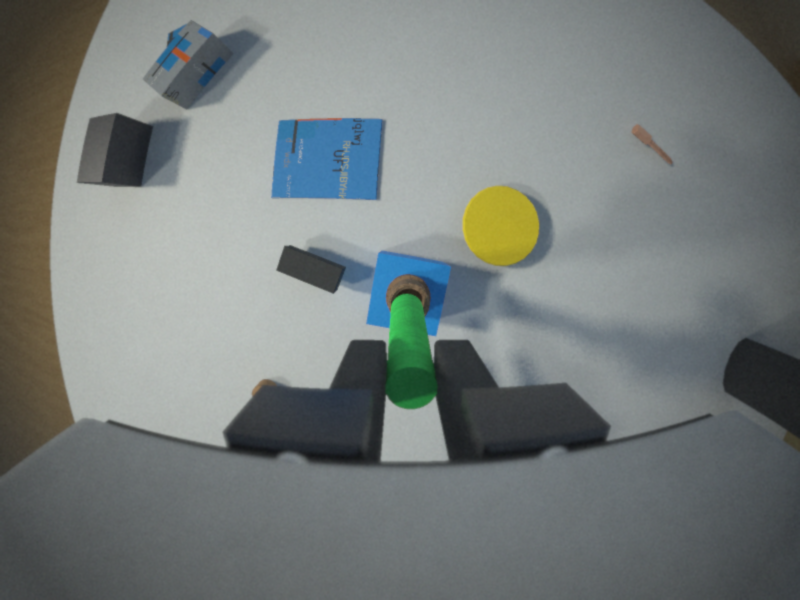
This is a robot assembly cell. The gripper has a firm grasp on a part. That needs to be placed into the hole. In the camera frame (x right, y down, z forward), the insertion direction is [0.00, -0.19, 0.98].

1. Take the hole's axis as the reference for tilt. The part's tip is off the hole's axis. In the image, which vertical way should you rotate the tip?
Down
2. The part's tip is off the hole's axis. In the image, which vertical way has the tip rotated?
Up
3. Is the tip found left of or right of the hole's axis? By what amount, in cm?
0.13 cm left
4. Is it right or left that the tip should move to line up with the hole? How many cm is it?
0.13 cm right
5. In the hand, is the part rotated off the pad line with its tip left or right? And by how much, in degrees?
0°
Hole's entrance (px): (409, 304)
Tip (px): (406, 309)
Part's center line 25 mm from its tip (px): (408, 330)
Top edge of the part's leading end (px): (407, 294)
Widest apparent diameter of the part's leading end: 32 px
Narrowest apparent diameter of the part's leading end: 30 px
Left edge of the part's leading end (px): (390, 309)
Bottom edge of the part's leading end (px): (406, 324)
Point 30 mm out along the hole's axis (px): (411, 318)
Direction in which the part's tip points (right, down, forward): [0.00, -0.32, 0.95]
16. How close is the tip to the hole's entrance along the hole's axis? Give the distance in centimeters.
Can't tell exactly when looking along the axis: about 0.00 to 1.40 cm. A side view would help.
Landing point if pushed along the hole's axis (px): (406, 305)
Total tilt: 8°
